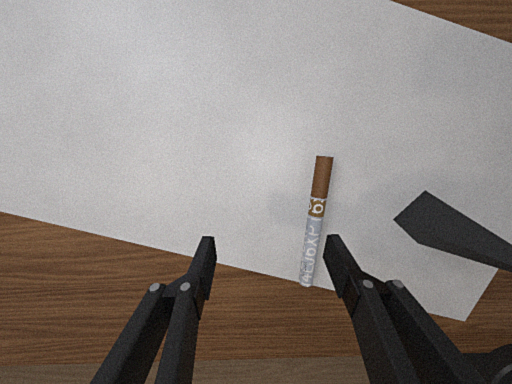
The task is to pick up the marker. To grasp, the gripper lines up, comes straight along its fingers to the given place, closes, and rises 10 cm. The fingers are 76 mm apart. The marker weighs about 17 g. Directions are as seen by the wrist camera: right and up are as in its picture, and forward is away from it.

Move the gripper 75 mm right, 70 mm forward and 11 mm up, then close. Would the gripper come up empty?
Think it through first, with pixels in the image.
Open fingertips: [300, 218] and [373, 217]
Their height above the table: 7 mm
Way in: clear.
The fingers overlap it by 12 mm from their tips.
Width at the pads: 15 mm
Once gripped, the pads press on it head-on.
Weight: about 17 g
Center of mass: [314, 223]
The pads can hold that.
Answer: No
